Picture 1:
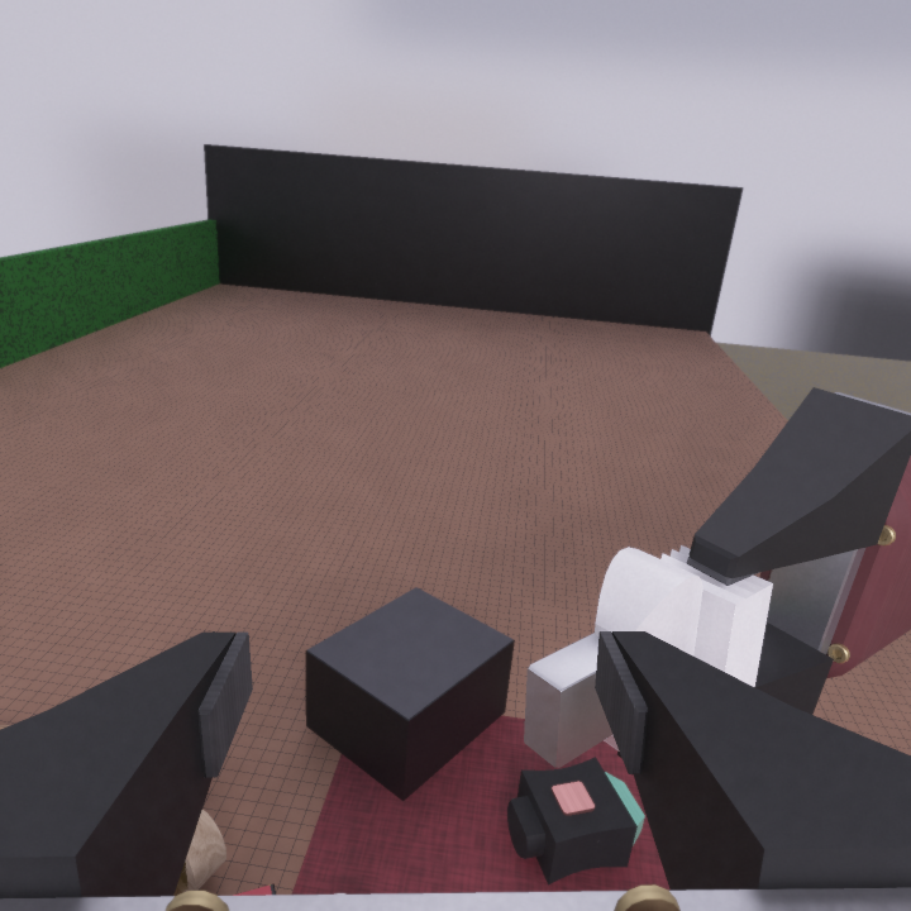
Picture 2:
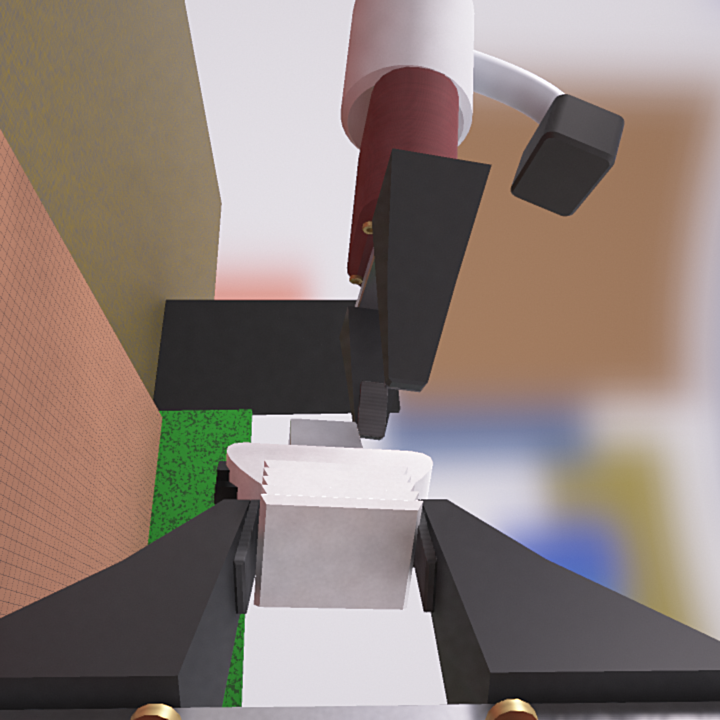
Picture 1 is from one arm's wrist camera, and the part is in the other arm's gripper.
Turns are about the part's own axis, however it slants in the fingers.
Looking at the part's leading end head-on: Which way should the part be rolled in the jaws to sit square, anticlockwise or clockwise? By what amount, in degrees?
clockwise, 5.2°
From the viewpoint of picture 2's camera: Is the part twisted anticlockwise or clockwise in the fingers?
clockwise
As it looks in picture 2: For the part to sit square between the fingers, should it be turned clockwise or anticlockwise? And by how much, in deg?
anticlockwise, 5.2°
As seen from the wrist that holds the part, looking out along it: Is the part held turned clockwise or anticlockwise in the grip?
clockwise
